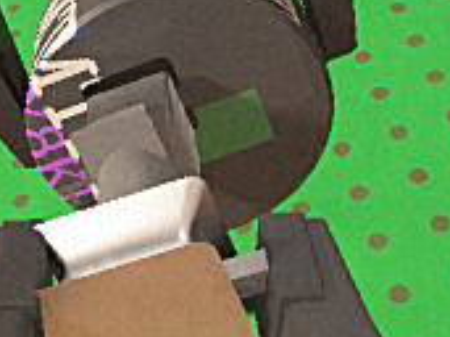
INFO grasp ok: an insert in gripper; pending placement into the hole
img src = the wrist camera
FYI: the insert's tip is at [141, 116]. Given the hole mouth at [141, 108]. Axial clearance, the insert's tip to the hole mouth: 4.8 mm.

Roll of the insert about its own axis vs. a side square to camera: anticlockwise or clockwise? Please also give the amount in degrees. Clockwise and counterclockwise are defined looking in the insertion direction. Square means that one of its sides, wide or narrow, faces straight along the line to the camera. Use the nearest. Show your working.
Across its tip, its midline runs from [104, 129] to [179, 103]
Square to the camera, that would run from [101, 118] to [182, 114]
So it's rolled about 19° anticlockwise
Answer: Anticlockwise, 19 degrees

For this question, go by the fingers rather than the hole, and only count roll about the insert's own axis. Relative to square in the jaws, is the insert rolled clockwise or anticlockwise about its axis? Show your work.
Across its tip, its midline runs from [104, 129] to [179, 103]
Square in the fingers, that would run from [101, 117] to [182, 115]
So it's rolled about 21° anticlockwise
Answer: Anticlockwise

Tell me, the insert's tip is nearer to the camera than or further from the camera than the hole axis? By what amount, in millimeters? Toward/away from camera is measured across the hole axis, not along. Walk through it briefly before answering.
Tip at [141, 116], hole at [141, 108]
Gap along the axis ≈ 4.8 mm
Pushed straight in, it lands at [141, 102]
Its miss has a component of 6.0 px nearer to the camera
Scale that way ≈ 4.33 px/mm
Offset = 6.0 / 4.33 = 1.4 mm
Answer: Nearer, 1.4 mm

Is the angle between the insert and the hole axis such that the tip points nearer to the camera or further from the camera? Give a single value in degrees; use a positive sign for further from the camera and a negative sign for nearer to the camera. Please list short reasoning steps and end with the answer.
If it were straight, the insert would be seen about 34° from end-on
It's seen about 34° from end-on
Its back end leans 34 - 34 = 0°
Answer: 0
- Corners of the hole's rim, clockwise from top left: [77, 88], [167, 54], [201, 128], [116, 158]
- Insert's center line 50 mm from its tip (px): [152, 314]
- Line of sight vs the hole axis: 33 degrees
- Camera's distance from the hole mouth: 16.3 cm
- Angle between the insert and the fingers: 0 degrees
